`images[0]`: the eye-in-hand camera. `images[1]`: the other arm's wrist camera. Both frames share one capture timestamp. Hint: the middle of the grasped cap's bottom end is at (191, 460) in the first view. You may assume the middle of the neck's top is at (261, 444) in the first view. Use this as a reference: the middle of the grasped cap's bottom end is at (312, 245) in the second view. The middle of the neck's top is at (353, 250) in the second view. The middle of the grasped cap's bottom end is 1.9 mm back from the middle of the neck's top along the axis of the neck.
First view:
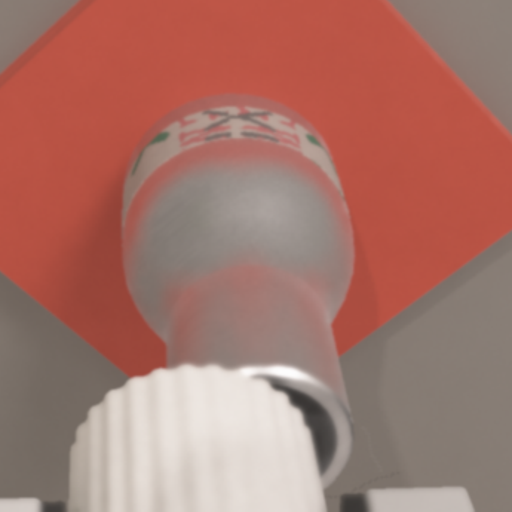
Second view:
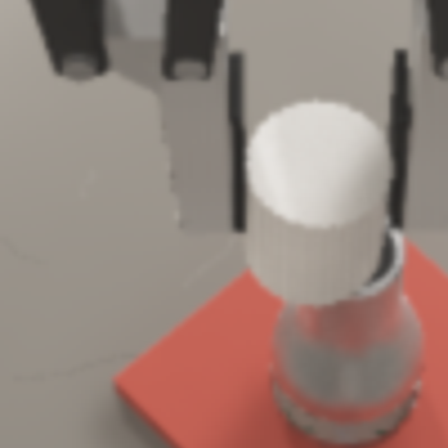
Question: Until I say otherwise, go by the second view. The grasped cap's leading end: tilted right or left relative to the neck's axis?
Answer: left

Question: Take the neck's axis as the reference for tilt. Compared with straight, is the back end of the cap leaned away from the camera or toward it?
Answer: Toward the camera

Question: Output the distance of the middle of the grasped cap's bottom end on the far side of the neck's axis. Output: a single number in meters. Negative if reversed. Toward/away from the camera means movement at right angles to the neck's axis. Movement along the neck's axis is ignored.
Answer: -0.0005

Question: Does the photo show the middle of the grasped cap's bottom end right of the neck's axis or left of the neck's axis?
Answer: left

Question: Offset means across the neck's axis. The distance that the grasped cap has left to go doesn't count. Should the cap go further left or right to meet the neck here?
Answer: right

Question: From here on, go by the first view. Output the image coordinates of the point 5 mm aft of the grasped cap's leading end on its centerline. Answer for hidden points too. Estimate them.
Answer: (195, 499)

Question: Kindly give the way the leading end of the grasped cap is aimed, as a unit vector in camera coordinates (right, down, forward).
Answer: [-0.05, -0.49, 0.87]

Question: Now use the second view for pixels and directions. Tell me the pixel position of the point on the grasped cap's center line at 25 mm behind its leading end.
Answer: (319, 166)

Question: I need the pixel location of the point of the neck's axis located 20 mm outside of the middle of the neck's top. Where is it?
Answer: (356, 185)

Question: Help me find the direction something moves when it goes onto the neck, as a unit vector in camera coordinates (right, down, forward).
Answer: [-0.03, 0.54, 0.84]

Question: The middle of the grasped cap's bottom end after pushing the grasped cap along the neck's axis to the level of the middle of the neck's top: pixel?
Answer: (312, 251)

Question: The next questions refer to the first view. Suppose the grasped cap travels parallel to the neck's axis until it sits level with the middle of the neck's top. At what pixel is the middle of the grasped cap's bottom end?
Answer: (190, 446)
